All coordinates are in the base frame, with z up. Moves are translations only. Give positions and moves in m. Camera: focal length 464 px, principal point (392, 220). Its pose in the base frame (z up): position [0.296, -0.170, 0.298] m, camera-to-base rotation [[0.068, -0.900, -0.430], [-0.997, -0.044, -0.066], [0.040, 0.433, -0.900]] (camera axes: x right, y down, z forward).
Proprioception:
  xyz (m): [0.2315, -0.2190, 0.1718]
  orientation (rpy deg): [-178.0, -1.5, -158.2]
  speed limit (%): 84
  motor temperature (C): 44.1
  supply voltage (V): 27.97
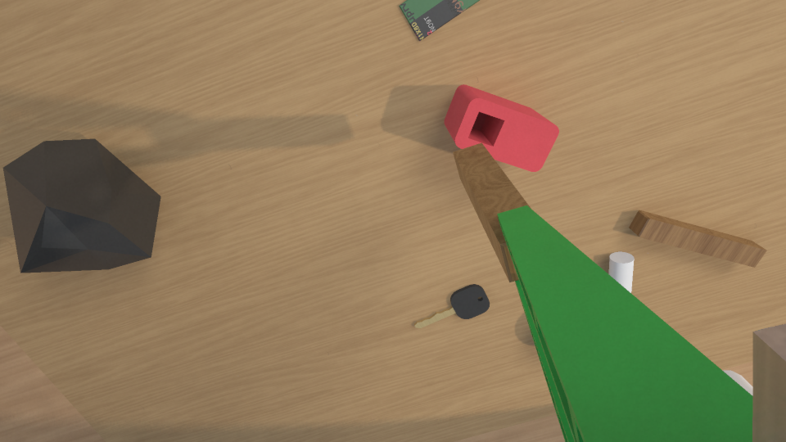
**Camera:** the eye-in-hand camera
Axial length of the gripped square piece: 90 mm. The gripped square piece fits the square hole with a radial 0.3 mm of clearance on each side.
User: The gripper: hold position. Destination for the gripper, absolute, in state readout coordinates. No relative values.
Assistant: [0.2315, -0.2190, 0.1718]
